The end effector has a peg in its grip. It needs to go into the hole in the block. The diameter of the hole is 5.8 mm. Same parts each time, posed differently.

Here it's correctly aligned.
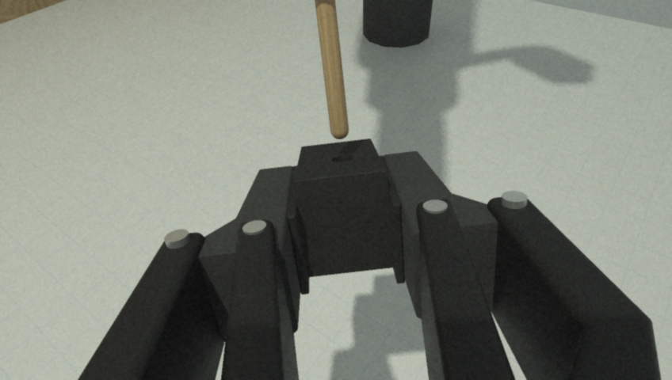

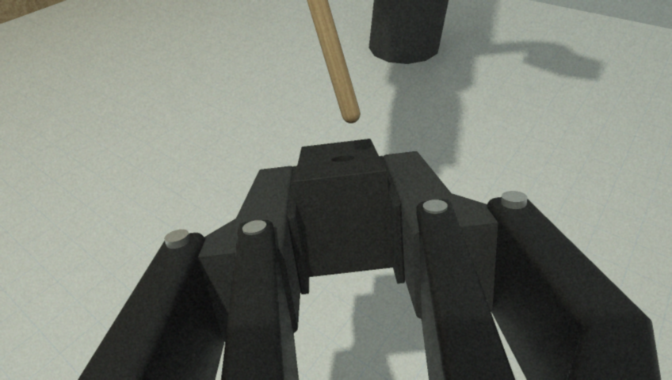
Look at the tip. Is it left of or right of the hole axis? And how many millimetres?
3.6 mm right
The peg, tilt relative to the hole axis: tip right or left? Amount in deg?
11° right
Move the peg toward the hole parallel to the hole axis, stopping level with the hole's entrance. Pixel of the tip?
(357, 158)

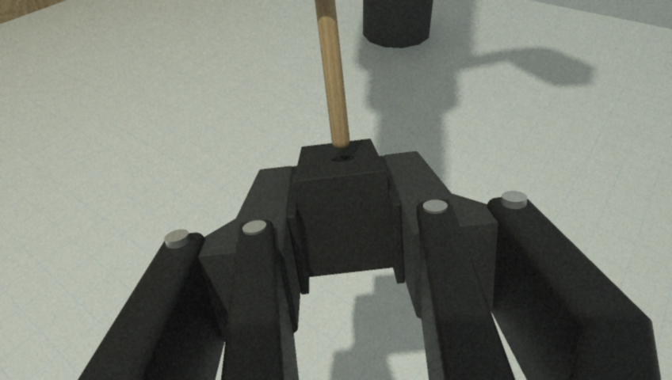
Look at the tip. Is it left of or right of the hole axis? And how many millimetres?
0.0 mm
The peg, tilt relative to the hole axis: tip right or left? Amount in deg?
0°
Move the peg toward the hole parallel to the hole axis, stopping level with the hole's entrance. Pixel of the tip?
(342, 158)

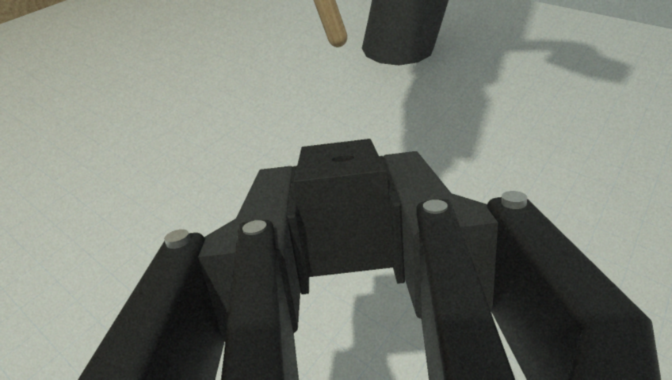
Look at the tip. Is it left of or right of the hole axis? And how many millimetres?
2.5 mm right
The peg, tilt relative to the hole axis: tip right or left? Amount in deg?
14° right
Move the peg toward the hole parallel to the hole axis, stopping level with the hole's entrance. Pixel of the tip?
(352, 157)

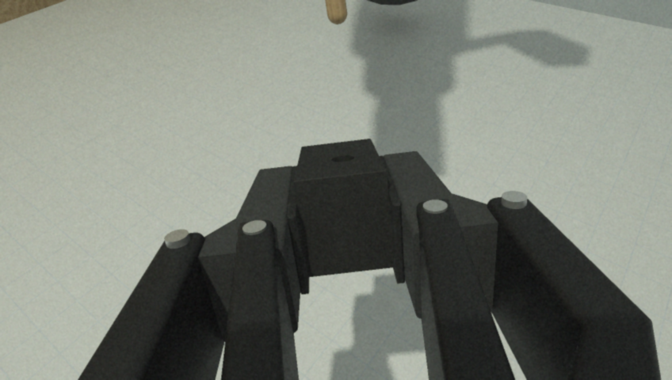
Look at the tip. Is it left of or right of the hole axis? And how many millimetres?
2.5 mm right
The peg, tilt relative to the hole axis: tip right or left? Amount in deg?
2° right
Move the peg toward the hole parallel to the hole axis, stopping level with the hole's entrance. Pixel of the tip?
(352, 157)

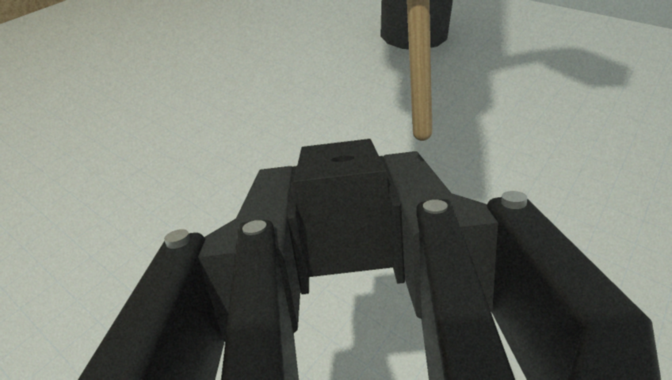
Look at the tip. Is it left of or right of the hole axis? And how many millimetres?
19.6 mm right
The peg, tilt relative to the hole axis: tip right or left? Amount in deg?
0°
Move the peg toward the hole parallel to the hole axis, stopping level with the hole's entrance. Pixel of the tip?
(423, 154)

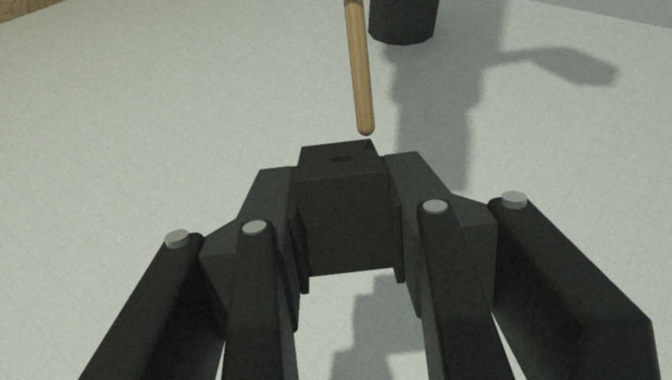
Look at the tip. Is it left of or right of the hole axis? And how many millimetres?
6.6 mm right
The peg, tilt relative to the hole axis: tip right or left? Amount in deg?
0°
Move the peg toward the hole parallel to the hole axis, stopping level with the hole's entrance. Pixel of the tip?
(368, 153)

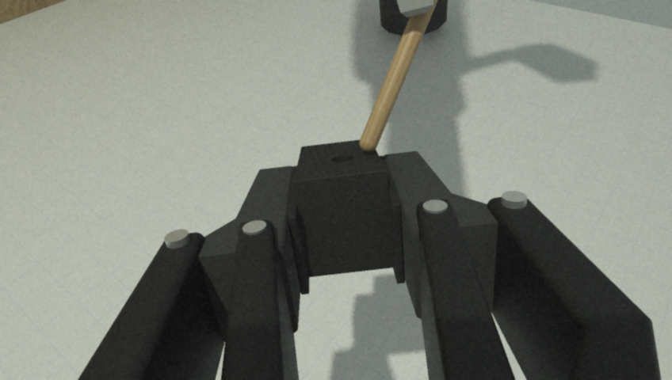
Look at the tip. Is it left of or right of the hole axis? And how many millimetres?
5.7 mm right
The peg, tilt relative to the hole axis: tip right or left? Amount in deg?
28° left
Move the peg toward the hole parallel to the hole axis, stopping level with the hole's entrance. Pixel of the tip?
(365, 156)
